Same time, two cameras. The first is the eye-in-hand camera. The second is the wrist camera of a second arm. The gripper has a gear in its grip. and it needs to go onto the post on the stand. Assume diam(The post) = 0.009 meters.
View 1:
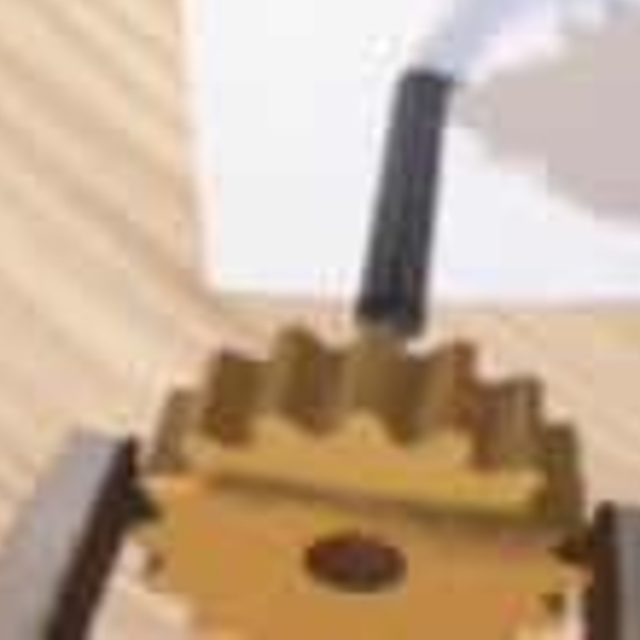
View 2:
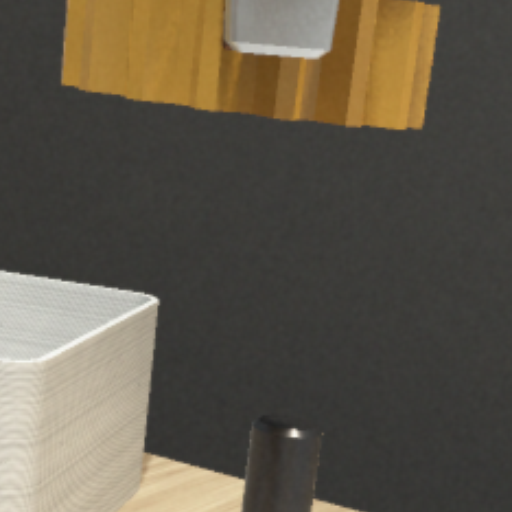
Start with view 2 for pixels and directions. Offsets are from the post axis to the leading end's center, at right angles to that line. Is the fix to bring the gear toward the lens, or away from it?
Away from the lens, 2 mm.
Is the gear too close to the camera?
Yes.
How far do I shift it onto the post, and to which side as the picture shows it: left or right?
10 mm to the right
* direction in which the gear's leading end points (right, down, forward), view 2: [-0.12, 0.94, 0.32]
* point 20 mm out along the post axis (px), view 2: (308, 263)
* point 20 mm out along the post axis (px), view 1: (374, 427)
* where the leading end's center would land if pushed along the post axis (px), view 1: (398, 261)
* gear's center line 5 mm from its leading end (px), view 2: (247, 60)
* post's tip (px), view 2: (287, 422)
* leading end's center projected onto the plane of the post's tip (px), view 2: (207, 416)
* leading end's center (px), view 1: (368, 471)
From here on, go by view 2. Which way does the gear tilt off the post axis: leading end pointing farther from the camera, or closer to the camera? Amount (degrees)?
0°
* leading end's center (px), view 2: (242, 104)
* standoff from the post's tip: 38 mm
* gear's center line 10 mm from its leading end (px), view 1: (358, 539)
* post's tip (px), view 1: (389, 322)
